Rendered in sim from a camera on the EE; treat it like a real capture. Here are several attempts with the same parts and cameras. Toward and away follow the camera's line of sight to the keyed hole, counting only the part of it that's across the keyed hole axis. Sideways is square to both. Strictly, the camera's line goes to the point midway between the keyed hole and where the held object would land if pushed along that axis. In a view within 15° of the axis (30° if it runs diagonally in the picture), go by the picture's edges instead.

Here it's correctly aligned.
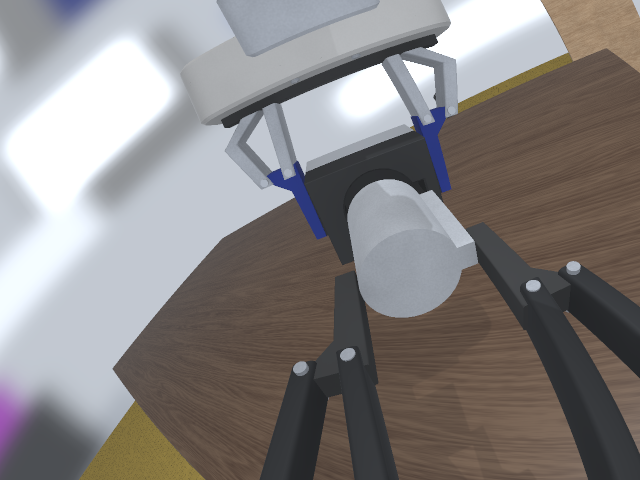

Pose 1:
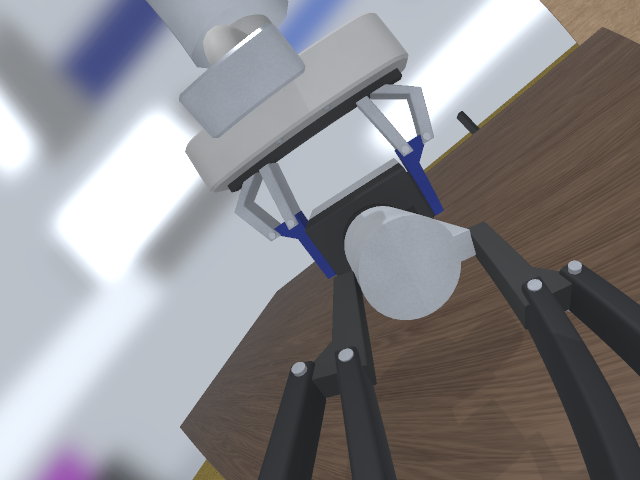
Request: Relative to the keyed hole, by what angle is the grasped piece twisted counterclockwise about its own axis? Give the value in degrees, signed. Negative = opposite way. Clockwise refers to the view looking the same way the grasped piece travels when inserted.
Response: -12.1

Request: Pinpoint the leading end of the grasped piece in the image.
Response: [382, 244]

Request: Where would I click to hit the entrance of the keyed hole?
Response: [378, 238]

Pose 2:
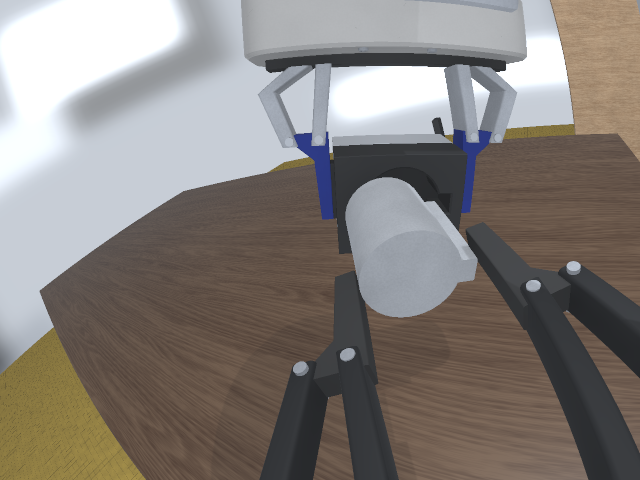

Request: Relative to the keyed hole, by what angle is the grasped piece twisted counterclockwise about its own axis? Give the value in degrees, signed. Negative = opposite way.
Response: 1.7

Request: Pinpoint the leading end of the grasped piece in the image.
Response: [384, 214]

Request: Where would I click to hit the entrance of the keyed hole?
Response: [402, 205]

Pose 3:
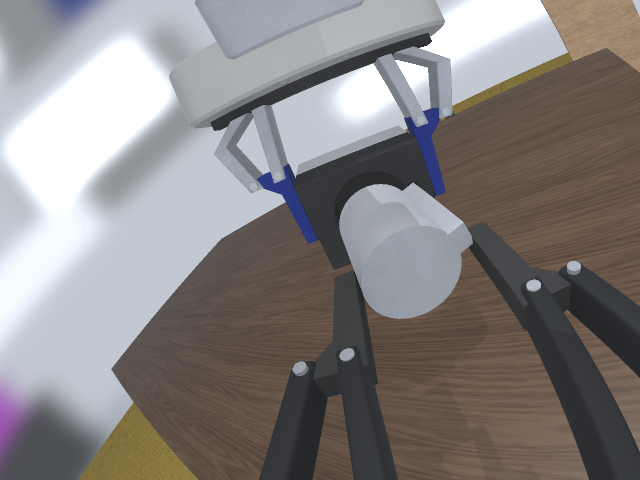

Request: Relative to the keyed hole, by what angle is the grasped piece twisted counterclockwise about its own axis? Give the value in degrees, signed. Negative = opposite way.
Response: 16.4

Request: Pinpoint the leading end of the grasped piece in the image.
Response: [378, 222]

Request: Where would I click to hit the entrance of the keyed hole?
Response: [373, 209]

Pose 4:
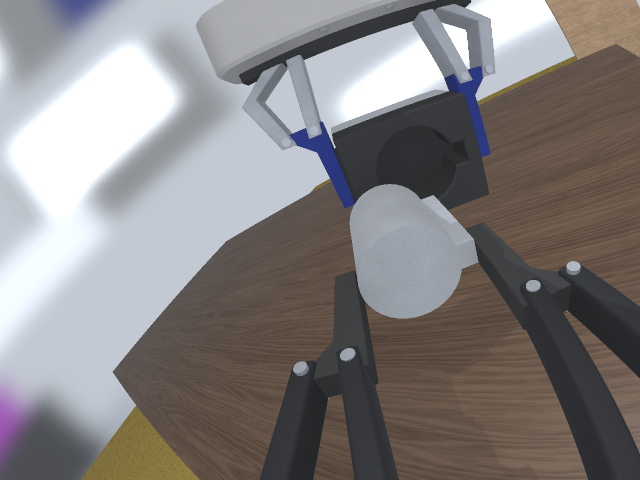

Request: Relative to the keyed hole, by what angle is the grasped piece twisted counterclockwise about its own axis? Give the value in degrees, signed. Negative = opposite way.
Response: 0.0

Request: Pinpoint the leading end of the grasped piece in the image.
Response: [388, 221]

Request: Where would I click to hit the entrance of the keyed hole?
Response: [418, 168]

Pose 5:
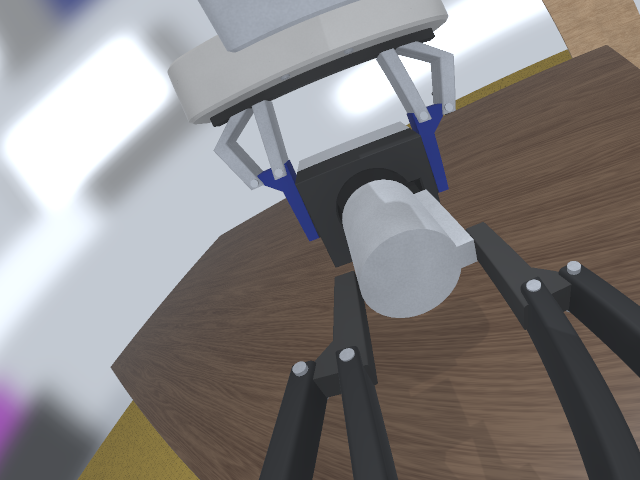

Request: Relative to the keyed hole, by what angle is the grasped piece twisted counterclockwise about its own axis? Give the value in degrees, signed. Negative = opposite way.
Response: 0.0

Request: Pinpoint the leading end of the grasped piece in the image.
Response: [381, 217]

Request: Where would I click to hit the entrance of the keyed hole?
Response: [376, 206]

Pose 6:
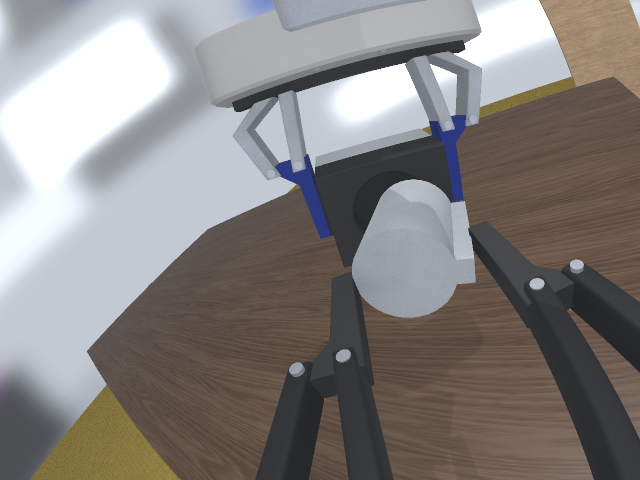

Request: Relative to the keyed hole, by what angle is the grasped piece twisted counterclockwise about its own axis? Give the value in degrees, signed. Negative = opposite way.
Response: -0.3

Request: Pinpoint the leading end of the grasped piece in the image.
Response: [414, 217]

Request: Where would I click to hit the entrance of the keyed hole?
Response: [392, 209]

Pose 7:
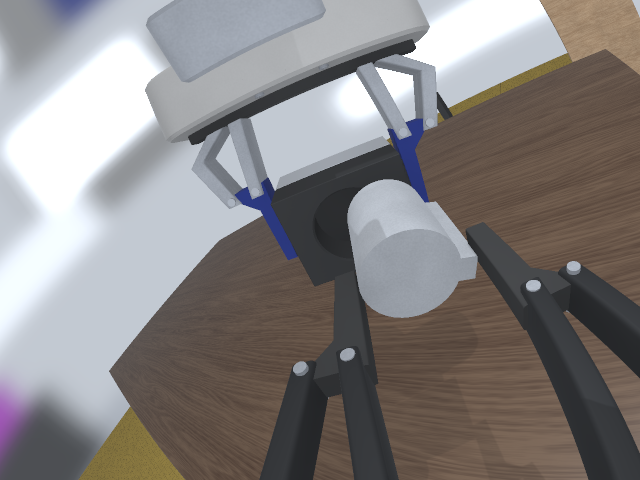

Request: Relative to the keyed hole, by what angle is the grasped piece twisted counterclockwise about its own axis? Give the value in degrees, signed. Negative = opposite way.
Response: -14.9

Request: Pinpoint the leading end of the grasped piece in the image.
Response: [386, 216]

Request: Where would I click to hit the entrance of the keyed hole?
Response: [353, 226]
